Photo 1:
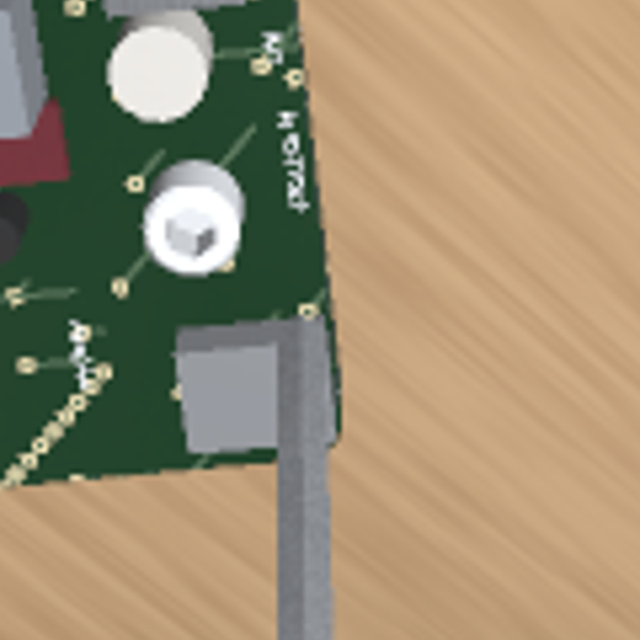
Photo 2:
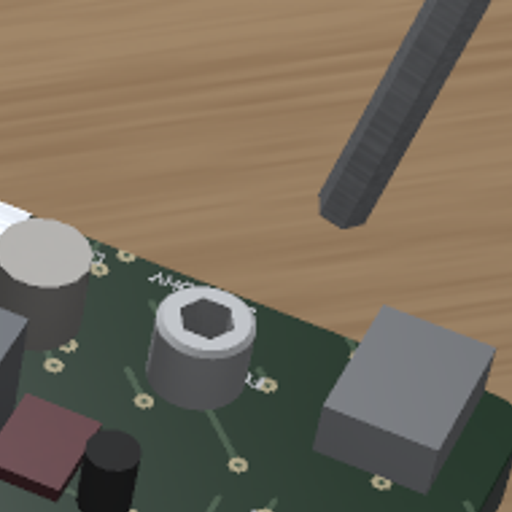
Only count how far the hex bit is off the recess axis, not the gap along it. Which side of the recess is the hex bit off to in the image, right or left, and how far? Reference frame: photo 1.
Right, 8 mm
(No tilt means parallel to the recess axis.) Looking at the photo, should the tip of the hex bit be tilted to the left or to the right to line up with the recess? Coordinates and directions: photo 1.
To the right.
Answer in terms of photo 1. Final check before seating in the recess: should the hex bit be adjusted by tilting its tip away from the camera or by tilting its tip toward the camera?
It should be adjusted by tilting its tip 11.4° away from the camera.
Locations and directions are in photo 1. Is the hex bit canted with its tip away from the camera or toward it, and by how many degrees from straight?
Tip toward the camera, 11.4°
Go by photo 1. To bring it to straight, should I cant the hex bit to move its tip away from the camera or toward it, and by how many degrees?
Tip away from the camera, 11.4°
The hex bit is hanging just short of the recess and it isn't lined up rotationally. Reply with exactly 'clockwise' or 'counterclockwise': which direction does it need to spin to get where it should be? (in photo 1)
counterclockwise
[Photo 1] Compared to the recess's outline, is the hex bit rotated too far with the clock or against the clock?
with
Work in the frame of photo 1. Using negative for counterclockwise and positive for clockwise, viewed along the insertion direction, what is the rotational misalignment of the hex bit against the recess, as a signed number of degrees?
+6.0°
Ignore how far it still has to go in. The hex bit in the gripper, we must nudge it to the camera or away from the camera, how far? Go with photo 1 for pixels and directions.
To the camera, 4 mm.
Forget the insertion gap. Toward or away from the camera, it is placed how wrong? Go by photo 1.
Too far away from the camera
